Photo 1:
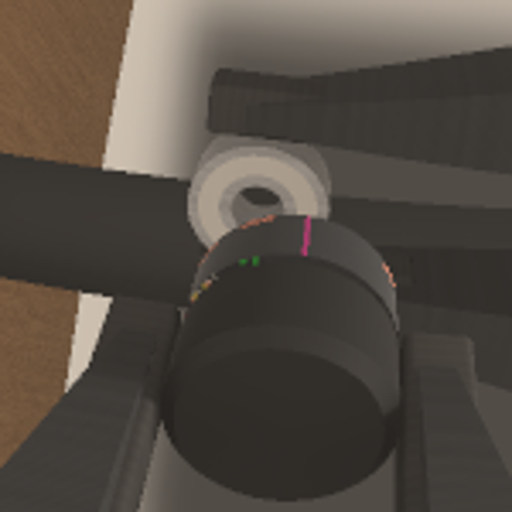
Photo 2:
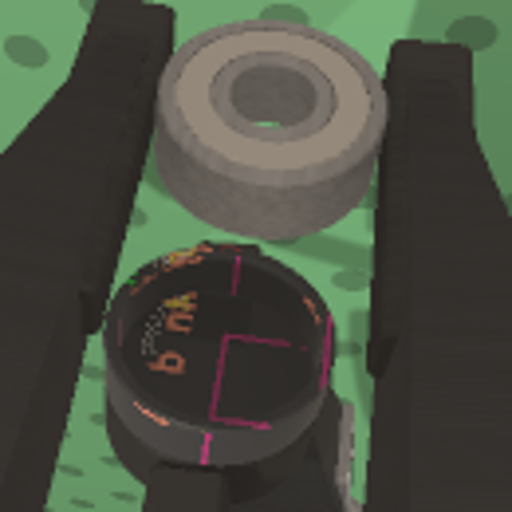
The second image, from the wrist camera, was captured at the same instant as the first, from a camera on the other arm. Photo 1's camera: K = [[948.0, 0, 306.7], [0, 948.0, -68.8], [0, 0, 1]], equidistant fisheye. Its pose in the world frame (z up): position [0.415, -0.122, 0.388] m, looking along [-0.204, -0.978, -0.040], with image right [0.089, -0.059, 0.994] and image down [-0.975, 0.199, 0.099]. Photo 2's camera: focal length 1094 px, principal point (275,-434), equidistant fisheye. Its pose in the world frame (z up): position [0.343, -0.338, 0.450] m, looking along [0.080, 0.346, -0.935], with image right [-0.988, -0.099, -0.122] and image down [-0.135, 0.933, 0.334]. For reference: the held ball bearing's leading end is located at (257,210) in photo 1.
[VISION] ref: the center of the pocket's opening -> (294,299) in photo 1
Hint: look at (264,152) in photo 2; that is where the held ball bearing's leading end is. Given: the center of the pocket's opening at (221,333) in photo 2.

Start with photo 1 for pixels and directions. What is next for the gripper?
Shift the held ball bearing 7.2 mm right and 2.0 mm towards the camera. Then slide it straight in.
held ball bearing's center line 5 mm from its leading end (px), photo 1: (260,195)
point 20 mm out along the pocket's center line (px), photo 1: (303,224)
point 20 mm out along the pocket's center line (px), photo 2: (234,238)
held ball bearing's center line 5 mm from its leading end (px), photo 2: (269,121)
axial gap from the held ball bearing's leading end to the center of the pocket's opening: 25.6 mm
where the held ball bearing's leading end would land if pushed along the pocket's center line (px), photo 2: (243,284)
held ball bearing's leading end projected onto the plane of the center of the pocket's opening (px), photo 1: (237,302)
